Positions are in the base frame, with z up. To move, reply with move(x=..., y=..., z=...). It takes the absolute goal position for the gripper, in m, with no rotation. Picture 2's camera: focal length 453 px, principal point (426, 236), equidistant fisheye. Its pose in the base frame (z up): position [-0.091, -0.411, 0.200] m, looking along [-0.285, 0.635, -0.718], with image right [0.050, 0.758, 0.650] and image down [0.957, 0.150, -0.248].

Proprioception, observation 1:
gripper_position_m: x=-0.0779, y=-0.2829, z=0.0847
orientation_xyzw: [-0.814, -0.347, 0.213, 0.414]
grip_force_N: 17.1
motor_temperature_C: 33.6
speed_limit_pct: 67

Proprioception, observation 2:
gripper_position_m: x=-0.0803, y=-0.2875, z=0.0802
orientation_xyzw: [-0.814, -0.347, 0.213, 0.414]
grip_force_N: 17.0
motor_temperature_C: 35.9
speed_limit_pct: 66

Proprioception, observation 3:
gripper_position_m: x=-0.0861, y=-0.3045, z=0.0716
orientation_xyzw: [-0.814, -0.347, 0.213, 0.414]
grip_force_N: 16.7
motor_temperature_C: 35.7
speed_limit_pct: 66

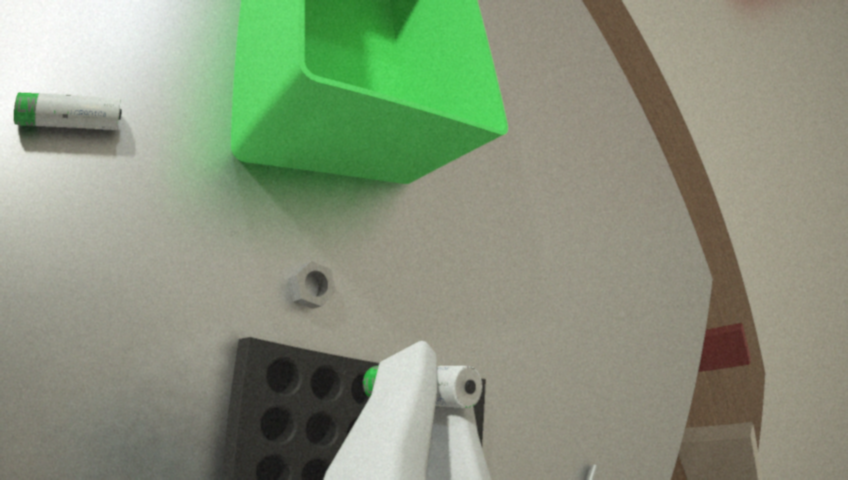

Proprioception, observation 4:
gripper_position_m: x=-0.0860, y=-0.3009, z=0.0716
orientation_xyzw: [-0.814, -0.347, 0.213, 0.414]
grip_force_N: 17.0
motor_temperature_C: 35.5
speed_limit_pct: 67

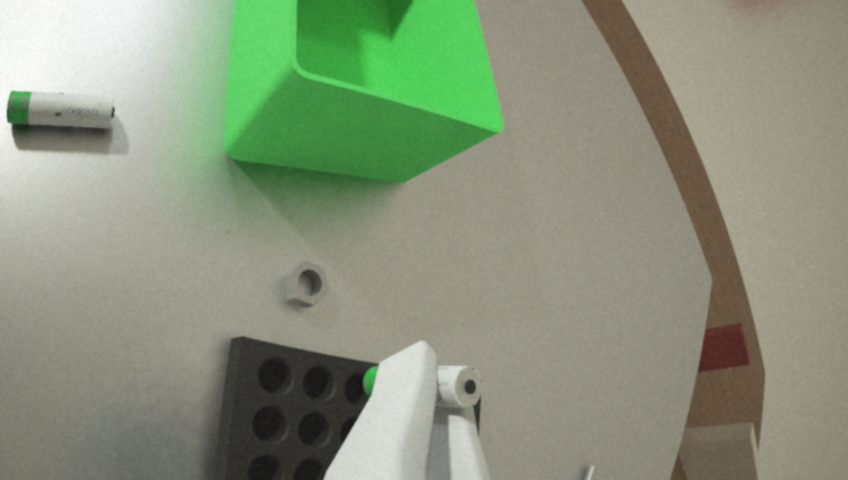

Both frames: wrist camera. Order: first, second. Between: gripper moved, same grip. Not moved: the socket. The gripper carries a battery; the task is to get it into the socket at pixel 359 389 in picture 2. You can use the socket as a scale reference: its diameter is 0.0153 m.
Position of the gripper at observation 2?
x=-0.0803, y=-0.2875, z=0.0802
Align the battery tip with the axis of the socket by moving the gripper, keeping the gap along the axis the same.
move(x=-0.0823, y=-0.2926, z=0.0716)
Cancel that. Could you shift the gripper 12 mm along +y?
move(x=-0.0860, y=-0.2889, z=0.0716)
